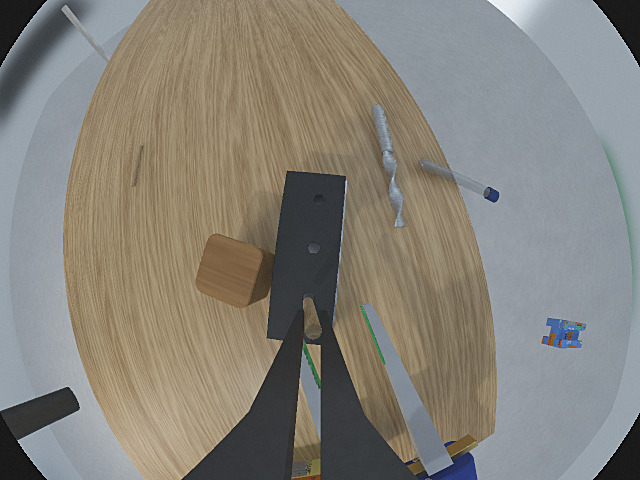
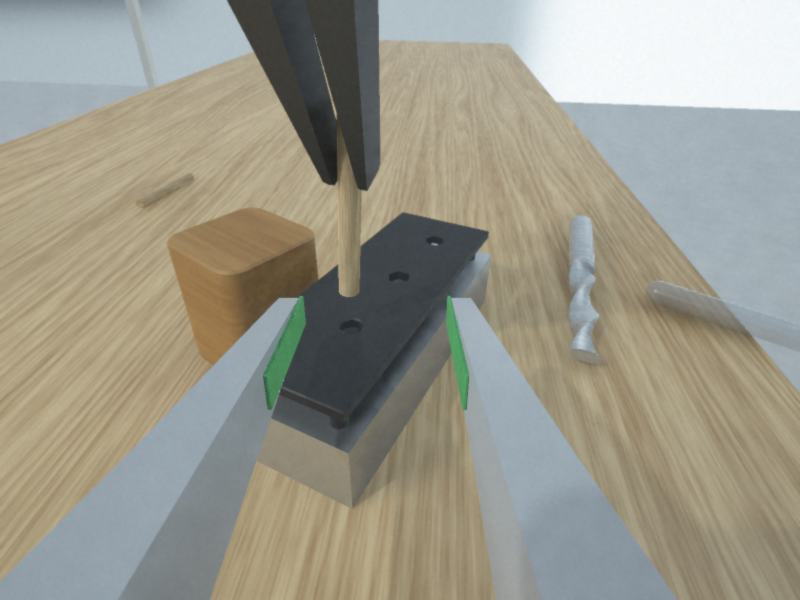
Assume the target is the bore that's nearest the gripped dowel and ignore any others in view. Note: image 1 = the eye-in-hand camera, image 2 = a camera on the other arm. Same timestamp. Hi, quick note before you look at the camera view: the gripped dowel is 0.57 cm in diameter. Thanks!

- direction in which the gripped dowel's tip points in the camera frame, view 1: [-0.09, 0.08, 0.99]
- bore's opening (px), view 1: (308, 297)

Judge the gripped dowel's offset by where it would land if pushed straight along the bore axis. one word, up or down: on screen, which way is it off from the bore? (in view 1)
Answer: down

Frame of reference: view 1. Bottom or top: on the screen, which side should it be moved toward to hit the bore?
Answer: top
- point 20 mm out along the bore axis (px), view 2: (348, 267)
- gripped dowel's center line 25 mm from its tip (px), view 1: (310, 313)
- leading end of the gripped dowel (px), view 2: (349, 290)

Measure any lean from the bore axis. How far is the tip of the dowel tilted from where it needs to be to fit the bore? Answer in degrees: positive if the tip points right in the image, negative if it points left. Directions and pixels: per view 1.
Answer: -5°
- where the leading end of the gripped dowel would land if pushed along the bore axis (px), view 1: (309, 299)
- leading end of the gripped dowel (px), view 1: (308, 302)
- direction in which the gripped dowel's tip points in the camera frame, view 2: [-0.07, 0.77, 0.64]
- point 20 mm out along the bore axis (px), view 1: (306, 302)
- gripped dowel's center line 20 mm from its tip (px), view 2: (349, 228)

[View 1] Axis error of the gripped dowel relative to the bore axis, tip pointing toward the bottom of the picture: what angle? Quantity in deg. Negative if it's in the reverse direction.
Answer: -4

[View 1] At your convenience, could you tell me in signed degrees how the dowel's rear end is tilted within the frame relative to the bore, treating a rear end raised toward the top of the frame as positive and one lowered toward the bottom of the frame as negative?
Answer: -4°
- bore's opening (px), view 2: (351, 325)
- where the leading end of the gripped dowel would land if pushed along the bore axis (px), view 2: (351, 328)
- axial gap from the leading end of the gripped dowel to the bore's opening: 13 mm

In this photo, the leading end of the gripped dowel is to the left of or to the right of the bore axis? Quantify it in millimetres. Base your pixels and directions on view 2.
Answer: 0 mm
